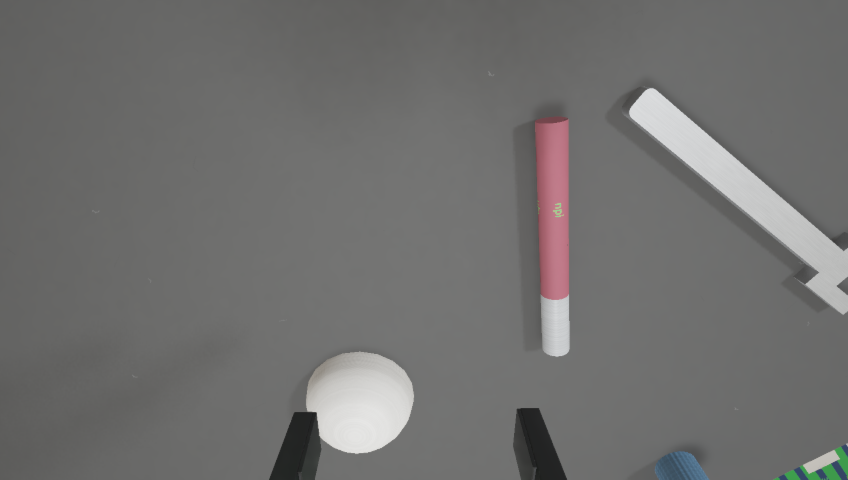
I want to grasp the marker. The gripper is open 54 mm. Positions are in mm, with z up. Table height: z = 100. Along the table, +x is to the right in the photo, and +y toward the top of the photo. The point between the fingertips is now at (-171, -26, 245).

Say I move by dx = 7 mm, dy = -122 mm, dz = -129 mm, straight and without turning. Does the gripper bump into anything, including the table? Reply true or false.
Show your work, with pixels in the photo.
Path of the gripper's tip: (417, 429) to (428, 412)
Height above the table: 145 mm to 16 mm
After 155 mm, a finger hits the dome at (372, 423).
Answer: true

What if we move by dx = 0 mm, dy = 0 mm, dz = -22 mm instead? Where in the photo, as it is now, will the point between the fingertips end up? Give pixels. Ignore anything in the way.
(416, 374)

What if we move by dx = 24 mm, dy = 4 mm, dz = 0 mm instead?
(505, 415)

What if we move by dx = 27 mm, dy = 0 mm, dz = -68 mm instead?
(481, 298)

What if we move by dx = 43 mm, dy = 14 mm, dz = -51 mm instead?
(534, 289)
